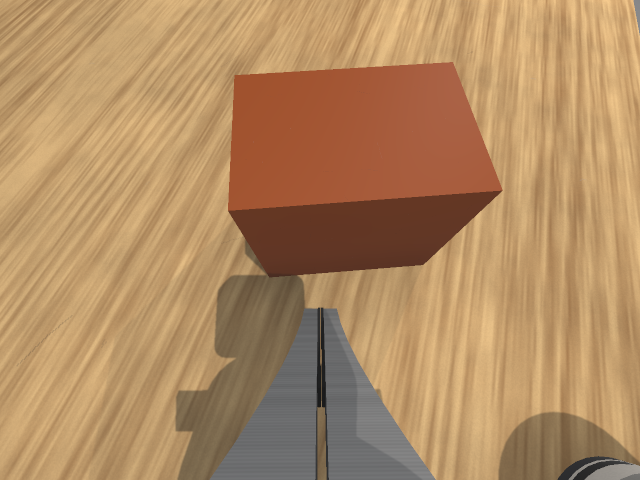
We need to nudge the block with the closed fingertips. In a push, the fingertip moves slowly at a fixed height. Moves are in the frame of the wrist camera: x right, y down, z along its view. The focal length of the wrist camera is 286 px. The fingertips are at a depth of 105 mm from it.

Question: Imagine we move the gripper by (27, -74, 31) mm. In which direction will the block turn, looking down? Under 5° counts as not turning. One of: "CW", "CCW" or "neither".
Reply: CCW
